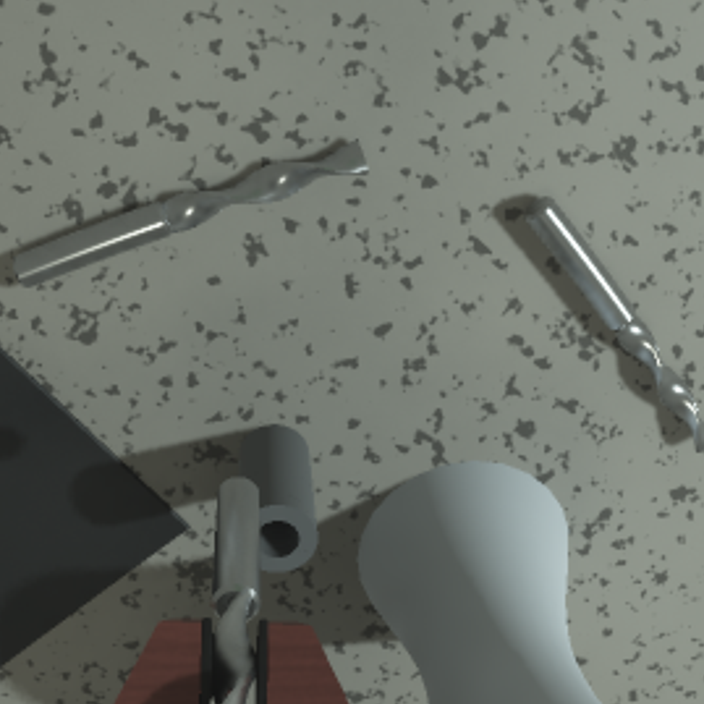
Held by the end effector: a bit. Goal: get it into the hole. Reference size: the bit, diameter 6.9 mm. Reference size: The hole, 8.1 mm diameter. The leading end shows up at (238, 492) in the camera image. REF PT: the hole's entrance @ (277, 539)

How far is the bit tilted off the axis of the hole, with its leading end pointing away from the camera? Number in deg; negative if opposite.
0.0
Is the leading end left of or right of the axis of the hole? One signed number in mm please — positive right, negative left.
-7
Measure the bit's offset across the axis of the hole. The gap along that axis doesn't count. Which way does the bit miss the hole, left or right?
left
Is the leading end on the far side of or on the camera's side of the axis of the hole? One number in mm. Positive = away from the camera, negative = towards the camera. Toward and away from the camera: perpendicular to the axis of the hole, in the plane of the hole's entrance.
-15
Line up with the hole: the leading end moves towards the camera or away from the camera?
away
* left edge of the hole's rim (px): (255, 539)
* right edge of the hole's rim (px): (299, 539)
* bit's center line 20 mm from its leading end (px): (236, 564)
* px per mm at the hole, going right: 5.5
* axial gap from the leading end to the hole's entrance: 9 mm
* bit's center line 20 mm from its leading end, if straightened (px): (236, 564)
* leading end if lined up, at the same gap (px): (278, 569)
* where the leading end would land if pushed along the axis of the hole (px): (239, 465)
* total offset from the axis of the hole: 17 mm
